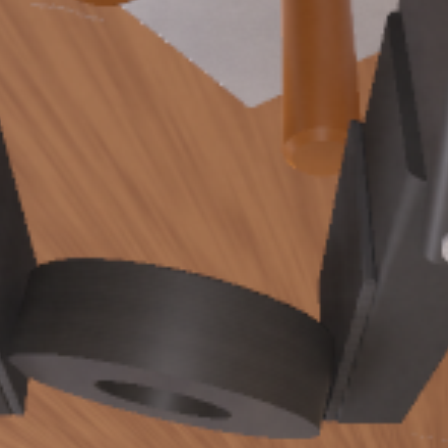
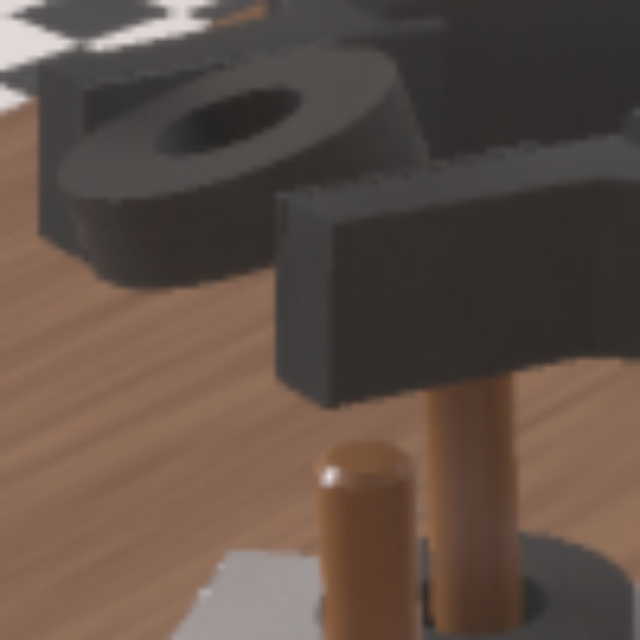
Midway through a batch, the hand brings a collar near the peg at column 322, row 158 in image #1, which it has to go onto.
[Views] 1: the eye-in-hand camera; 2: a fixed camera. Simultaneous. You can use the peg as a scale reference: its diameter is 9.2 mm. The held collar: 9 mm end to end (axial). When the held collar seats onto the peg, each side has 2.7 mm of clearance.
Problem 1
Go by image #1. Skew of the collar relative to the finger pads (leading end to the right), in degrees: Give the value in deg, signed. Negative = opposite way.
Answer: 11

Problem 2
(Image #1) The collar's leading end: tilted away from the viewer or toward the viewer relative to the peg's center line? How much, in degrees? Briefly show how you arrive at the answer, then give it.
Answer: If it were straight, the collar would be seen about 65° from end-on
It's seen about 77° from end-on
Its back end leans 77 - 65 = 12° away from the viewer, so its leading end points toward the viewer
Answer: 12° toward

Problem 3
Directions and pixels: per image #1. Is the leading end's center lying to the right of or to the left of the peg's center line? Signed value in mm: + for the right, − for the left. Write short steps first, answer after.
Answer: Leading end at (182, 313), peg at (322, 158)
Gap along the axis ≈ 20.0 mm
Pushed straight on, it lands at (190, 155)
Its miss has a component of 132.7 px to the left
Scale that way ≈ 8.78 px/mm
Offset = 132.7 / 8.78 = 15.1 mm
Answer: -15.1

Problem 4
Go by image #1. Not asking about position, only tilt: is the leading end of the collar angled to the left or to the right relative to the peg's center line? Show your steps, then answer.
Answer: Leading end at (182, 313)
10 mm back along its center line: (161, 406)
If it were straight, that would be at (178, 404)
The difference has a component of 19.2 px to the left
At about 9.82 px/mm, that's 19.2 / 9.82 = 2.0 mm
Its back end leans asin(2.0 / 10) = 12° that way, so its leading end points to the right
Answer: Right

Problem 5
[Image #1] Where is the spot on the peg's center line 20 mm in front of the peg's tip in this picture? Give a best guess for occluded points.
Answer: (327, 317)

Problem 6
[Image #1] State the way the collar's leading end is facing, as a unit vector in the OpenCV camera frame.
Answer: [0.22, -0.96, 0.15]

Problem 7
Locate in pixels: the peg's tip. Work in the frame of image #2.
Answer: (364, 457)

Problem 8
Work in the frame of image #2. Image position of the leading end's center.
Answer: (260, 211)

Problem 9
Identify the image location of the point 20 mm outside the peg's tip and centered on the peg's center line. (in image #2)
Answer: (353, 259)

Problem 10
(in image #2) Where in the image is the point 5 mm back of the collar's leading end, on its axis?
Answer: (242, 163)

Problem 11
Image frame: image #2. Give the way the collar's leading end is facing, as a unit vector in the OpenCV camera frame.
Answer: [0.27, 0.88, 0.40]

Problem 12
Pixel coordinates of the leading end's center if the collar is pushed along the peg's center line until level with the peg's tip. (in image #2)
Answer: (272, 404)
